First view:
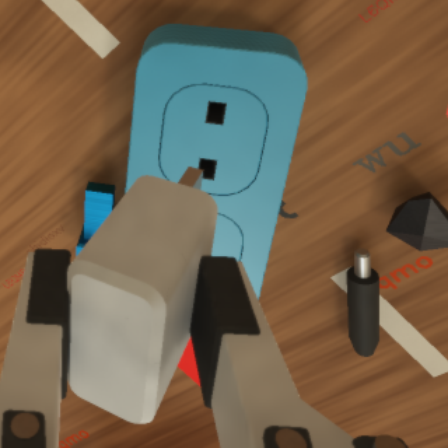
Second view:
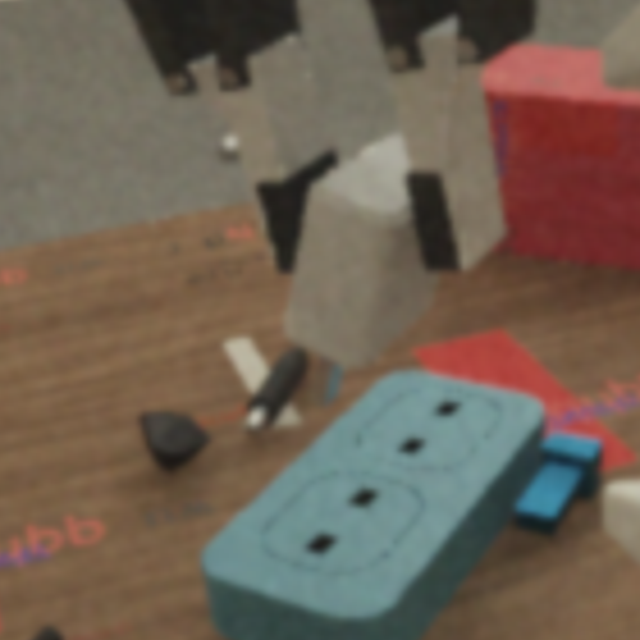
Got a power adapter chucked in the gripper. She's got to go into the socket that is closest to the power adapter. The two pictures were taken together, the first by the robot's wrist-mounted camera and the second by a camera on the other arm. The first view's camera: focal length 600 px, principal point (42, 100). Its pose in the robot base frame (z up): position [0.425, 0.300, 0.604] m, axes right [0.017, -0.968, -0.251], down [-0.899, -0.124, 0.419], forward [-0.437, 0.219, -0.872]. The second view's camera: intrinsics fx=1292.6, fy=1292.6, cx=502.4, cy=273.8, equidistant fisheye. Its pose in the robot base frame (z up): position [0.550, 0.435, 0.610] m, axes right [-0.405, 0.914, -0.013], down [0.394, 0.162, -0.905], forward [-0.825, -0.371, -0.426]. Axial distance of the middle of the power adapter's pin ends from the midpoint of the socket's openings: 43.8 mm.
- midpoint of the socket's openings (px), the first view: (211, 141)
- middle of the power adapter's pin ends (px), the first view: (191, 210)
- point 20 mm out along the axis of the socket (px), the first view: (210, 172)
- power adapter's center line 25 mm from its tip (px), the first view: (159, 263)
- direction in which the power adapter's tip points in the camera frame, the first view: [0.50, -0.39, 0.77]
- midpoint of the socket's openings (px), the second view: (343, 520)
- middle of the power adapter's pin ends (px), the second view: (346, 378)
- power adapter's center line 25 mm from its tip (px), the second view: (365, 290)
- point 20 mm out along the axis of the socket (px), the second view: (337, 455)
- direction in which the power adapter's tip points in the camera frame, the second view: [-0.24, 0.84, 0.49]
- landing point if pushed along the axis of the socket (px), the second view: (359, 528)
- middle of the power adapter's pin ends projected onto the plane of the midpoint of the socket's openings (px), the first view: (195, 136)
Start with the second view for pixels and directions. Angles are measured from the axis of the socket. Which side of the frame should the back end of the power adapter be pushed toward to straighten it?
Left
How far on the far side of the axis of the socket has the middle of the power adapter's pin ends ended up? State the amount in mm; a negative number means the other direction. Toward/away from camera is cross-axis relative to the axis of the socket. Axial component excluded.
-4.0
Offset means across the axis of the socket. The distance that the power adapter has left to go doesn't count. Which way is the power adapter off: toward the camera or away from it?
Toward the camera, 4.0 mm.
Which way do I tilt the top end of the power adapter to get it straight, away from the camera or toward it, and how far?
Away from the camera, 7.6 degrees
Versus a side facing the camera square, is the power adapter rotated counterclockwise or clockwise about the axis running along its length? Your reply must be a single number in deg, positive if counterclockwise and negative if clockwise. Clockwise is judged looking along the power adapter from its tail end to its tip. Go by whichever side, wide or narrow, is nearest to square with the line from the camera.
-21.9
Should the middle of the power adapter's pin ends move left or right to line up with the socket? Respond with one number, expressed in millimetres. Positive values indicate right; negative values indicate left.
-3.8
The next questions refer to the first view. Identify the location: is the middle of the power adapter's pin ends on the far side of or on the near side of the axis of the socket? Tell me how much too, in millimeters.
1.8 mm to the near side
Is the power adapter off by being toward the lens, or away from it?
Toward the lens, 1.8 mm.
